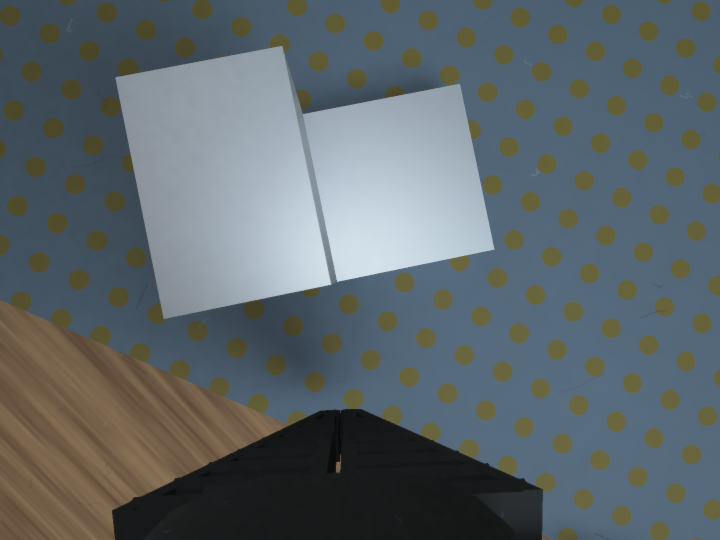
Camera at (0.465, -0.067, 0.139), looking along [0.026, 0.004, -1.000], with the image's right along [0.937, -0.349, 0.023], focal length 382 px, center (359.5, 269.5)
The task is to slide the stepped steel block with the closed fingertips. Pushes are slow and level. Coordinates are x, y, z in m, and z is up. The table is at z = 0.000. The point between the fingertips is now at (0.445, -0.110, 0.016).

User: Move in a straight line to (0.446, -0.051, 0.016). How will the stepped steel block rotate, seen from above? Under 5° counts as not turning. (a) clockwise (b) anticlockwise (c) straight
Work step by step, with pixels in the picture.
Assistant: The push goes from (341, 421) to (279, 247).
In the picture, it goes mostly up.
The center of mass is at (293, 197).
The push's line passes left of the center of mass.
Pushing up, left of the center of mass, turns it clockwise.
Answer: a
